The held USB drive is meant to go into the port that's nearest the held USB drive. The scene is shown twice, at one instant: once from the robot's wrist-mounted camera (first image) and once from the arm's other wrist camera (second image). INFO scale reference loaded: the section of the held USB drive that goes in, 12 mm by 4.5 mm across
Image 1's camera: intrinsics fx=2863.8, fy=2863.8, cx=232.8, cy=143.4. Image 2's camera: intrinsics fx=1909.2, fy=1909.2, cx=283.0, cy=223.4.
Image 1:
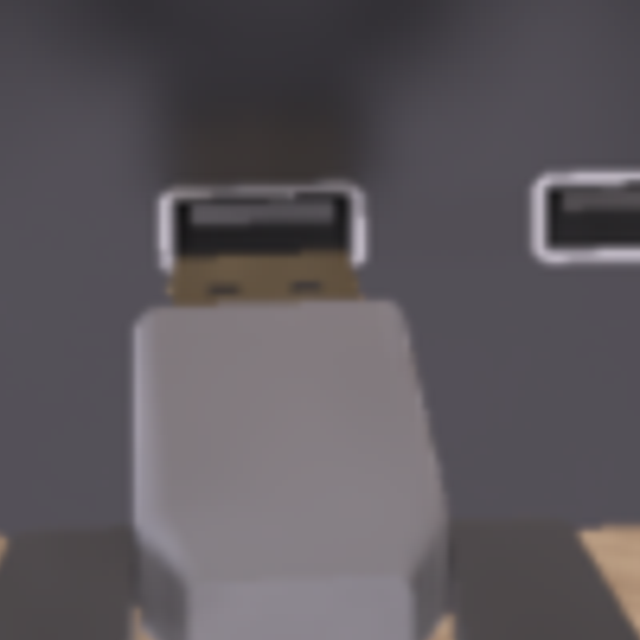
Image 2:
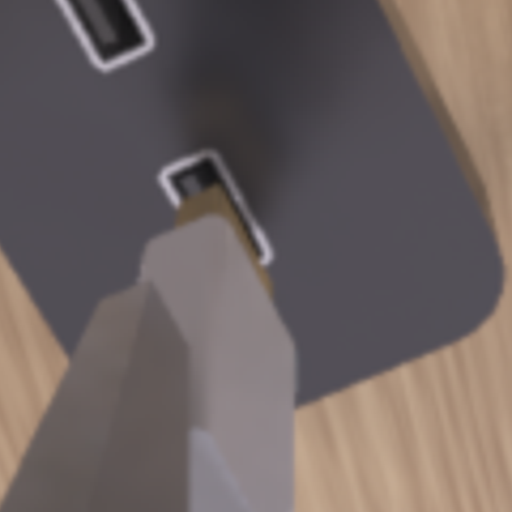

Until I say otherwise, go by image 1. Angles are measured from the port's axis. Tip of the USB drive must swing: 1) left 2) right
2
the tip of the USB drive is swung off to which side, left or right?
left
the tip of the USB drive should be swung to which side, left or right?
right
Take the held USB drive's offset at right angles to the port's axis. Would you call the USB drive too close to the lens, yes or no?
No
